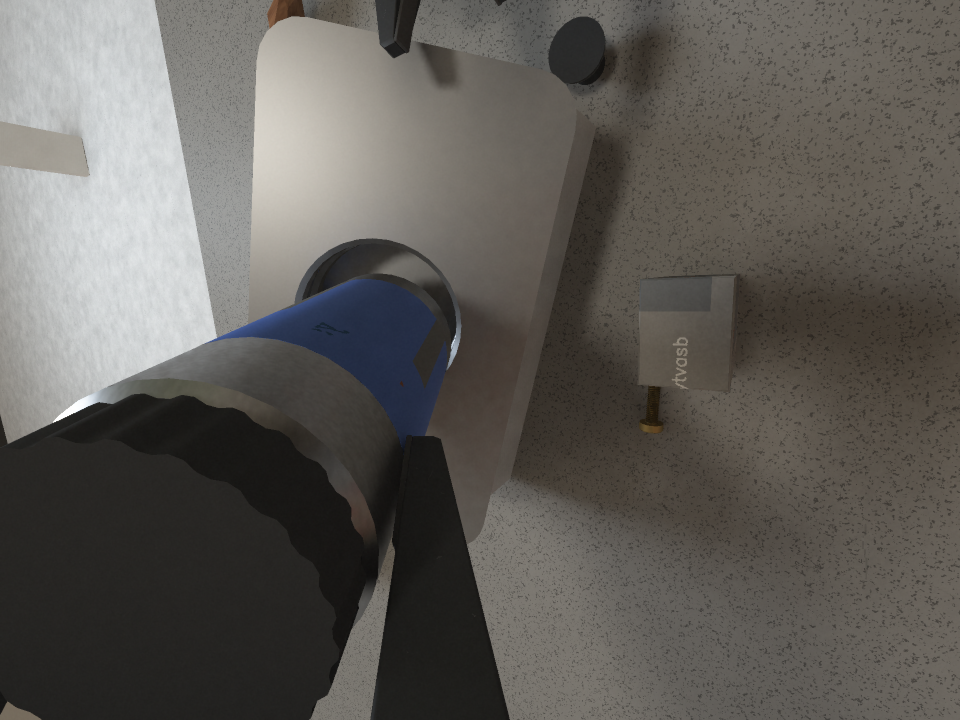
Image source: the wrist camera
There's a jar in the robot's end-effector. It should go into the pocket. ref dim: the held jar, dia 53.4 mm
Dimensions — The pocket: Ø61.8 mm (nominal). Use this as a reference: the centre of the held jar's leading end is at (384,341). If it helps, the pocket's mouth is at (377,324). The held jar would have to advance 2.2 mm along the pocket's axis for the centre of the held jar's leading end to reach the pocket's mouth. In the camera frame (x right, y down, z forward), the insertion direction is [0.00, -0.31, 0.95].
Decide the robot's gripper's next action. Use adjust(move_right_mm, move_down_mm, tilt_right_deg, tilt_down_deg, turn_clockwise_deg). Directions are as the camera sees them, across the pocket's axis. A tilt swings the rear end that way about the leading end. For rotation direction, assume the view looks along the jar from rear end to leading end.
adjust(-2.6, -6.1, 2, 0, 0)
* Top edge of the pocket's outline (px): (371,244)
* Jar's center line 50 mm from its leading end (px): (342,388)
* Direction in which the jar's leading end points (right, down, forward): [0.04, -0.31, 0.95]
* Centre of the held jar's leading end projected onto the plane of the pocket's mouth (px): (385,339)
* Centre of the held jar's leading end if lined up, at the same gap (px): (376,326)
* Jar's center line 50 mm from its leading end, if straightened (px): (348,388)
